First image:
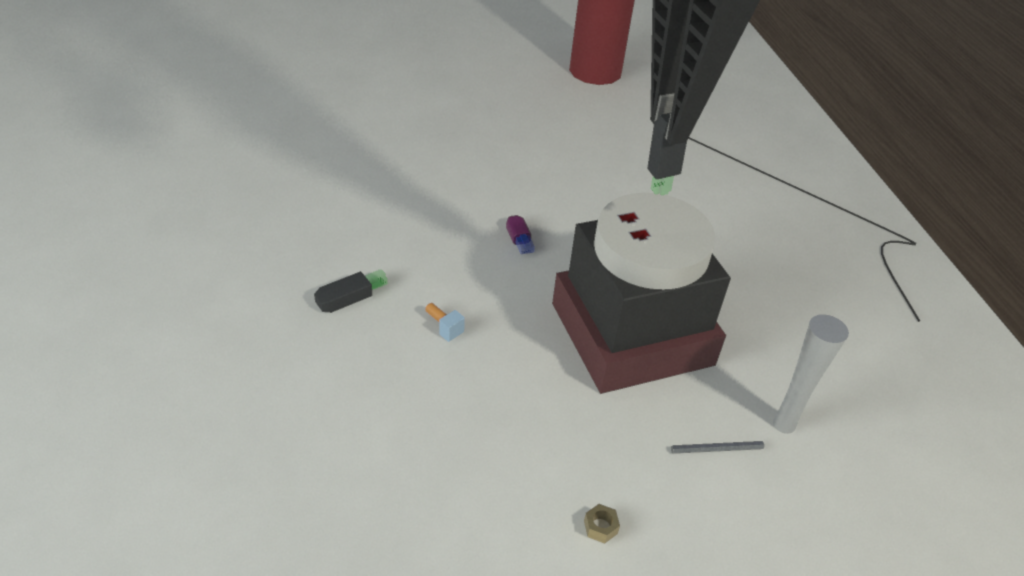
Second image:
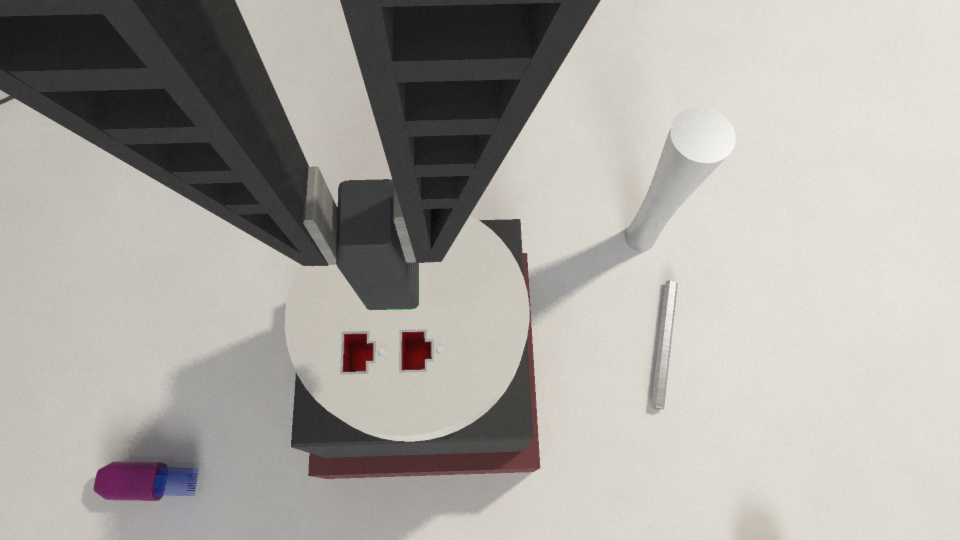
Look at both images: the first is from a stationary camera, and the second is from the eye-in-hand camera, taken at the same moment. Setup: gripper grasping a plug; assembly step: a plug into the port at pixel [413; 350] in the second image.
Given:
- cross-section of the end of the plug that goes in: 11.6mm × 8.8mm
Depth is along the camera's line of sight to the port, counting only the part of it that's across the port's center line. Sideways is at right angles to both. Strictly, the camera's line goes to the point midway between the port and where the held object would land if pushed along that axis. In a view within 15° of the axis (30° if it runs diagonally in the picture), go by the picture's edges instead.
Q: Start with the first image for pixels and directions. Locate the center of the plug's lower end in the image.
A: (660, 190)
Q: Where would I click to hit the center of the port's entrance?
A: (639, 234)
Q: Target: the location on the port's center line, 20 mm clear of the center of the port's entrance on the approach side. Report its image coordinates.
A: (644, 211)
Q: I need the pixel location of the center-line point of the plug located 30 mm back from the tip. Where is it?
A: (667, 152)
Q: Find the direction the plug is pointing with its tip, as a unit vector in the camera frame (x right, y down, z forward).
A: [-0.01, 0.70, 0.71]
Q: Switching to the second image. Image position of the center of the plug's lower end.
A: (399, 289)
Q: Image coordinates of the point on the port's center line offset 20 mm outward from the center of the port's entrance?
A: (406, 335)
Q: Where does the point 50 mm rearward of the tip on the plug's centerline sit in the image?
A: (370, 223)
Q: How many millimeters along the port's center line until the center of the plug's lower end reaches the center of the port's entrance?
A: 35 mm
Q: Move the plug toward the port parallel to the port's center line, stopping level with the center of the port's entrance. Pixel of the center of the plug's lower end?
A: (411, 323)
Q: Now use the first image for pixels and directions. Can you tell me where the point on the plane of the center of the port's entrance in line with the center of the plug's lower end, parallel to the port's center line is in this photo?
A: (651, 231)
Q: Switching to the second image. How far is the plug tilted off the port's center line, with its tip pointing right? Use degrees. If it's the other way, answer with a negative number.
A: +1
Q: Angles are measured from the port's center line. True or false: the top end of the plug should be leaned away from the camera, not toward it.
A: True
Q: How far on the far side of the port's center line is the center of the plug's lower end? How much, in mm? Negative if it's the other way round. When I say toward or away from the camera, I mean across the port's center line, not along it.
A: +8
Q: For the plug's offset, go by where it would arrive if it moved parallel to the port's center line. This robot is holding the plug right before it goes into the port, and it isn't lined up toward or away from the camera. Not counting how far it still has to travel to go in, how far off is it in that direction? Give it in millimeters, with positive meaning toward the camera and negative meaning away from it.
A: -8 mm
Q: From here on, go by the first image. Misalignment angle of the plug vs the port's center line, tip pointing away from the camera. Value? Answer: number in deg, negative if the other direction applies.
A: +2
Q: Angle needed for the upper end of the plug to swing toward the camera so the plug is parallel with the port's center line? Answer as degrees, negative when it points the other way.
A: -2
